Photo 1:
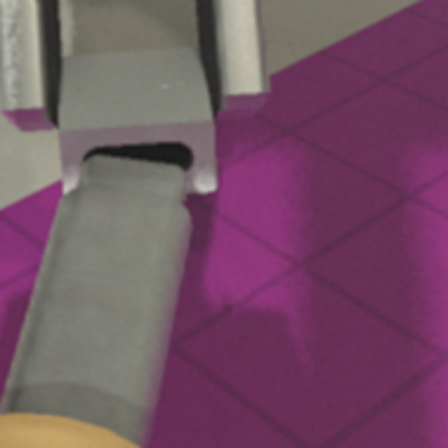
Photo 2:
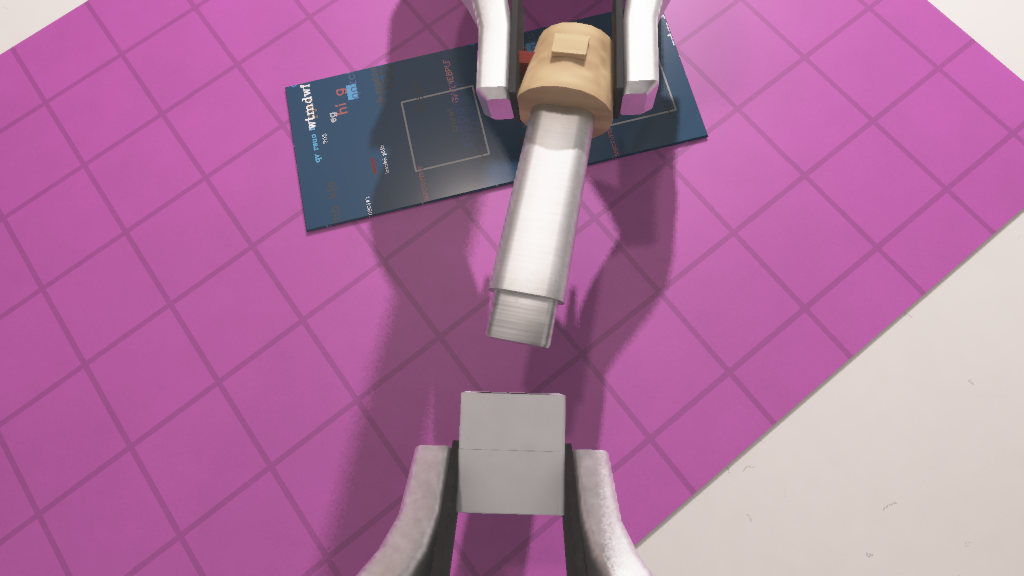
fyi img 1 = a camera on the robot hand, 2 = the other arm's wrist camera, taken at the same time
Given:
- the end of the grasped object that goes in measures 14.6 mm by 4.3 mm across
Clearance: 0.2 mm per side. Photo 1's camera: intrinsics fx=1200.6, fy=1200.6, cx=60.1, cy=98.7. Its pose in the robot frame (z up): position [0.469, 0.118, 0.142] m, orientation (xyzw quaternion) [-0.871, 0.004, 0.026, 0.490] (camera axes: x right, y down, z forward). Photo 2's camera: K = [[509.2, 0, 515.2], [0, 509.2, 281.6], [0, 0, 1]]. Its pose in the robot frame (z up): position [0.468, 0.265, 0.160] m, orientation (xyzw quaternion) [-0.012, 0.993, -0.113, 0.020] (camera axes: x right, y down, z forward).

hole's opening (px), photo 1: [137, 161]
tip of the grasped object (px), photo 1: [135, 172]
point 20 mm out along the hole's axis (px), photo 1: [143, 241]
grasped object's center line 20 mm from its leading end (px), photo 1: [112, 265]
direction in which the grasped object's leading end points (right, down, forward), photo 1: [0.19, -0.51, 0.84]
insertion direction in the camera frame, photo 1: [0.02, -0.48, 0.88]
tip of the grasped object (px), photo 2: [516, 342]
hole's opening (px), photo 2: [513, 393]
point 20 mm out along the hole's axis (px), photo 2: [515, 305]
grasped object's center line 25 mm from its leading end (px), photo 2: [538, 235]
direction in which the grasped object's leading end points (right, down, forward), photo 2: [-0.20, 0.96, -0.21]
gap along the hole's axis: 11.1 mm
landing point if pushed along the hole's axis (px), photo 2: [515, 394]
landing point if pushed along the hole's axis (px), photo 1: [132, 131]
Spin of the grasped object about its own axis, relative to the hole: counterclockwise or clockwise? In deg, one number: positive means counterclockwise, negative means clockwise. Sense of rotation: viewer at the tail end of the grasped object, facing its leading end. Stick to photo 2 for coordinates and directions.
-7
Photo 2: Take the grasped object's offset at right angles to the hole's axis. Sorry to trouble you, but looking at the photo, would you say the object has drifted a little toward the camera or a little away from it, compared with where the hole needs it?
toward
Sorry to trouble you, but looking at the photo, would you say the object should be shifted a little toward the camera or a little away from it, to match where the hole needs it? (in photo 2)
away
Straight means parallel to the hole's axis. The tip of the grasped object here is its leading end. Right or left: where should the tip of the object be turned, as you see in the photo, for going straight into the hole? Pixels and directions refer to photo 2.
right
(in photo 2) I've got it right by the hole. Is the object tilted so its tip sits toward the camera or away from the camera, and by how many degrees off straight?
Tip toward the camera, 2°
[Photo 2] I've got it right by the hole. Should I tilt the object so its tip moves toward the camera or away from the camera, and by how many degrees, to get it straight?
Tip away from the camera, 2°
